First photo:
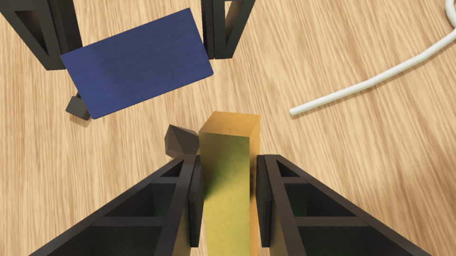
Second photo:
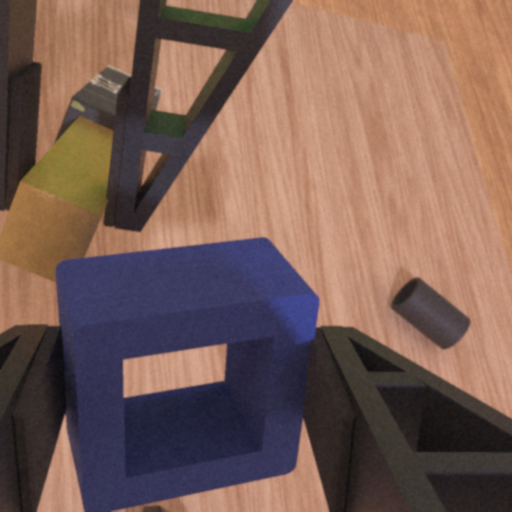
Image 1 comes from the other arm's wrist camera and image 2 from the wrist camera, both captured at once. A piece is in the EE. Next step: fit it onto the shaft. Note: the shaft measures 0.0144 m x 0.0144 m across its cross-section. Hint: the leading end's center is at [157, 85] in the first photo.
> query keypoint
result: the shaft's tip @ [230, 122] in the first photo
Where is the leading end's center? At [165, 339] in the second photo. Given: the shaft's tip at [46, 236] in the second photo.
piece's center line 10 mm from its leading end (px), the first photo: [144, 54]
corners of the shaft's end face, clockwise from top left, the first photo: [214, 110], [260, 114], [249, 137], [198, 131]
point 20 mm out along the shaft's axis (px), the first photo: [228, 53]
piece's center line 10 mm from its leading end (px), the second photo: [182, 376]
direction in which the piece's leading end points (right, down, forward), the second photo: [-0.28, -0.47, 0.83]
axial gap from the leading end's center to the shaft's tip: 7.4 mm
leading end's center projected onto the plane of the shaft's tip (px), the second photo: [166, 319]
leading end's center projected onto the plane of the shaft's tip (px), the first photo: [160, 107]
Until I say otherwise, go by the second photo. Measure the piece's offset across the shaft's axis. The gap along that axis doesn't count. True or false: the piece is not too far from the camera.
False
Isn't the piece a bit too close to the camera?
No
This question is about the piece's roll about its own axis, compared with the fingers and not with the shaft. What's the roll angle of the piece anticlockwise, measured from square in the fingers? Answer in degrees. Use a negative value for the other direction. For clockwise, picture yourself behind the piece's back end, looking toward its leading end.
-1
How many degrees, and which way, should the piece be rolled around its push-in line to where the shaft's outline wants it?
24° clockwise.
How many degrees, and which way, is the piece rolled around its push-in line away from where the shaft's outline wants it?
24° counterclockwise.
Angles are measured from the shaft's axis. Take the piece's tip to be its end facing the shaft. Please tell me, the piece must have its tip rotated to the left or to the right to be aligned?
To the right.
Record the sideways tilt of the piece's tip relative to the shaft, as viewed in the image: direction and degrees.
Left, 19°
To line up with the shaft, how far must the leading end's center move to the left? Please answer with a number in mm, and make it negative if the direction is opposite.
23.6
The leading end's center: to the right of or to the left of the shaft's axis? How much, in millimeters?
23.6 mm right
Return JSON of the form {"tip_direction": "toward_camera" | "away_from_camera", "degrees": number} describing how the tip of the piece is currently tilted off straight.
{"tip_direction": "toward_camera", "degrees": 4}
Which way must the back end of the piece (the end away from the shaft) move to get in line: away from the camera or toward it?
Toward it
